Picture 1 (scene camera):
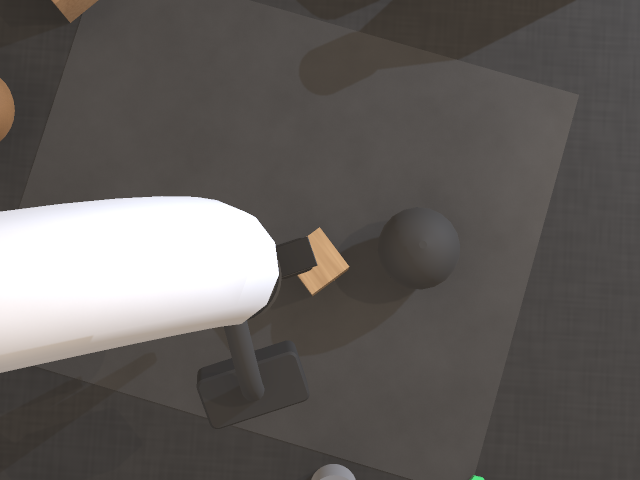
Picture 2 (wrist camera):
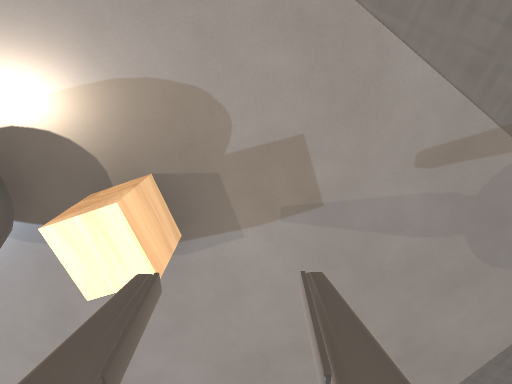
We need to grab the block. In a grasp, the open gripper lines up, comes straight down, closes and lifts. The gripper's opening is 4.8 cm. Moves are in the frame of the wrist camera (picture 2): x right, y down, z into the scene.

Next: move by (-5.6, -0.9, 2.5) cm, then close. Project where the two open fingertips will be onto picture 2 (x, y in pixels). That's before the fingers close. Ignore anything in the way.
(51, 242) and (162, 241)

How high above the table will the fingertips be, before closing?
3.0 cm

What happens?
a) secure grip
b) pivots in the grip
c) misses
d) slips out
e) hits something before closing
a

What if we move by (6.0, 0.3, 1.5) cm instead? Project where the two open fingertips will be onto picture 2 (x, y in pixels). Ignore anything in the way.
(323, 276) and (444, 275)

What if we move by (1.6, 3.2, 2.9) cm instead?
(217, 332) and (325, 331)
